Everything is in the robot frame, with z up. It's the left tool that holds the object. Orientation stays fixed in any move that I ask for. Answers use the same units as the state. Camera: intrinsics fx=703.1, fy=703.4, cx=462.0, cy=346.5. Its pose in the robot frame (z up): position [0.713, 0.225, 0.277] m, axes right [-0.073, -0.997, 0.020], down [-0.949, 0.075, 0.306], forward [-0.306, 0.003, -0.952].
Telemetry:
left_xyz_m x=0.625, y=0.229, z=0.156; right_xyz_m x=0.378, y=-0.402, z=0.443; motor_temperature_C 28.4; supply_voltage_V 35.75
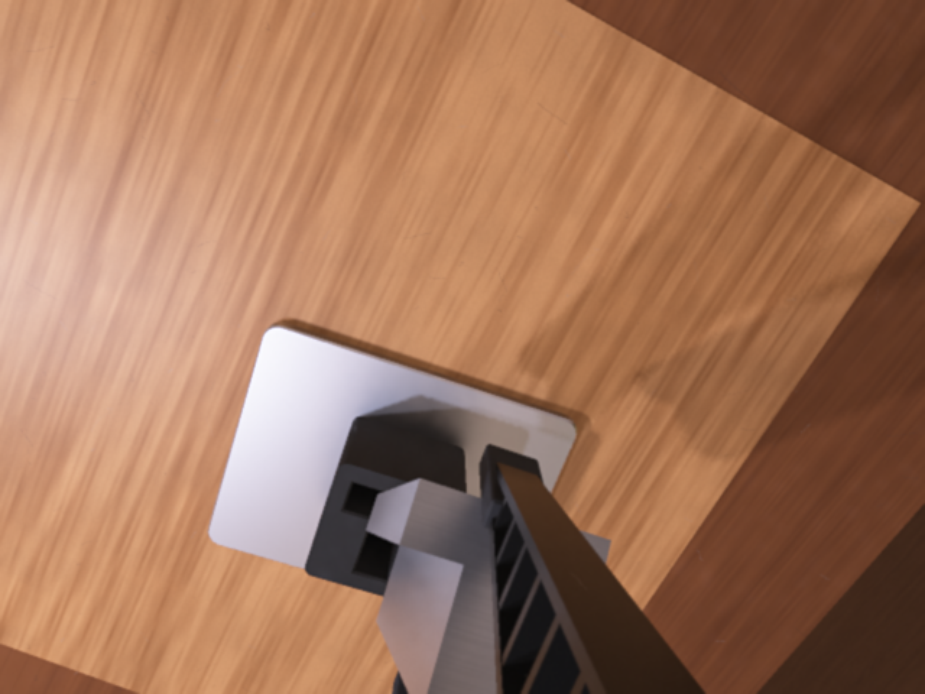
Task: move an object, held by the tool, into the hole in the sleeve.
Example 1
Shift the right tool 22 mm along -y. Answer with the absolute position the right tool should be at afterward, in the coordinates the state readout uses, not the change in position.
x=0.378, y=-0.424, z=0.443
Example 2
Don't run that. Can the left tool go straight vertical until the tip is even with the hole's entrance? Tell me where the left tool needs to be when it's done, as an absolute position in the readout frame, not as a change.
x=0.625, y=0.229, z=0.114
